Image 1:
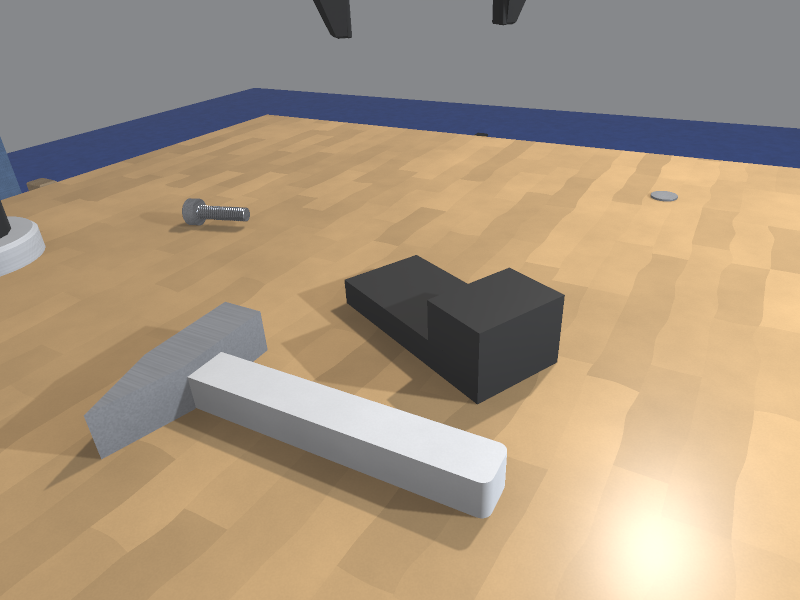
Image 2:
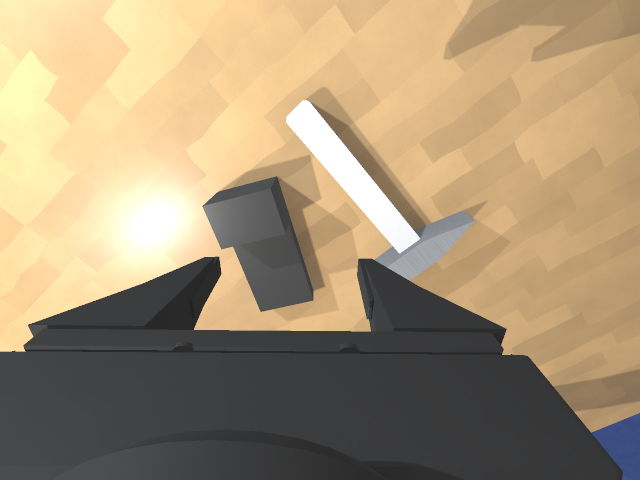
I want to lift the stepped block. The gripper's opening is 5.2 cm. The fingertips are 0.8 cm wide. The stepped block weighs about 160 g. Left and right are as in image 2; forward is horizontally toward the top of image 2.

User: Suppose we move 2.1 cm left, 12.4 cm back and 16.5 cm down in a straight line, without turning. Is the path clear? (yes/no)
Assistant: no
